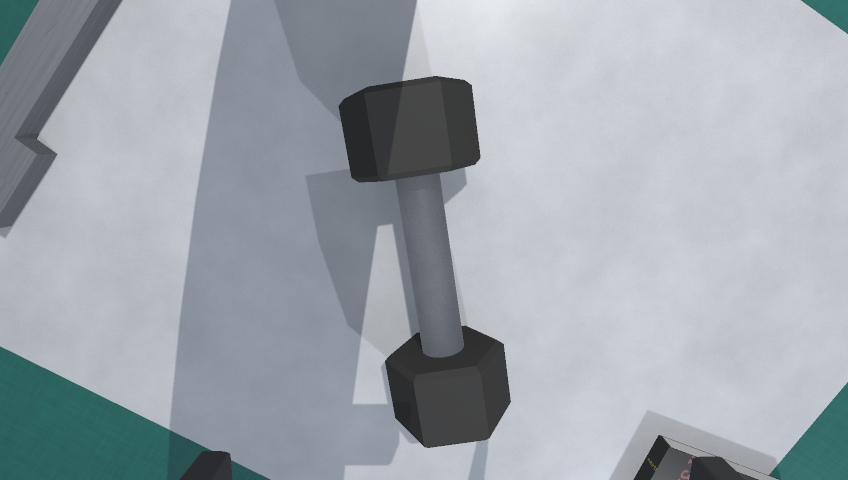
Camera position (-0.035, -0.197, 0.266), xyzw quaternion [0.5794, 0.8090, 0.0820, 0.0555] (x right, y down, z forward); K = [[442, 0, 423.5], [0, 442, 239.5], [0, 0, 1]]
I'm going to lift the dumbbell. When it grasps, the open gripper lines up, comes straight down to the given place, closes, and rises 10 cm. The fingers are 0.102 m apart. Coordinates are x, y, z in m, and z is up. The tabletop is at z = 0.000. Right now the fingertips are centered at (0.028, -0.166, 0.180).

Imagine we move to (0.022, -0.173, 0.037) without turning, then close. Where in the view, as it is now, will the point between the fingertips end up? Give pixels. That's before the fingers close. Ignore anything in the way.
(430, 268)

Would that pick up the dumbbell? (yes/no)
no

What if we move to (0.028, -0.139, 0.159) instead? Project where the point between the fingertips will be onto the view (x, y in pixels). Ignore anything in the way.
(550, 445)

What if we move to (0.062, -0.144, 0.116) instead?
(472, 441)
